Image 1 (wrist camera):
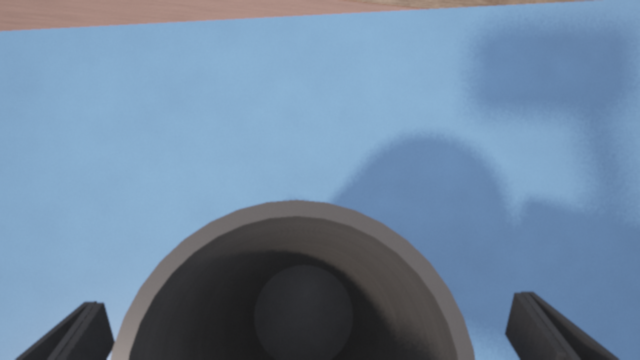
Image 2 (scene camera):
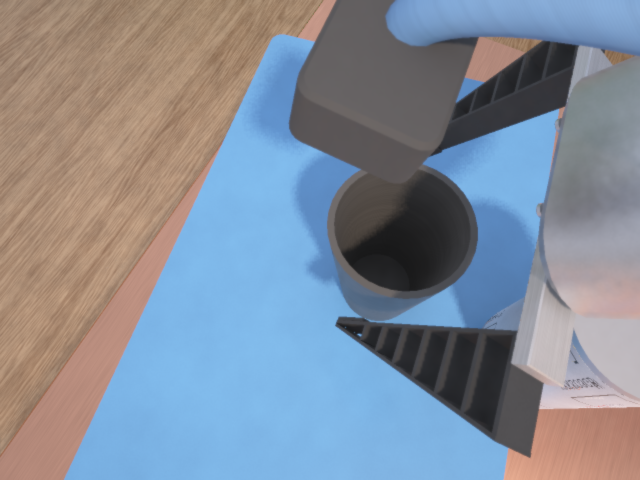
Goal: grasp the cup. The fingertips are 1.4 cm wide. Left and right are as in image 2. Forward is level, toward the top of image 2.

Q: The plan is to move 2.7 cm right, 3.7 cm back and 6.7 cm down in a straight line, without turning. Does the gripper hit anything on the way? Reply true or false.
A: true
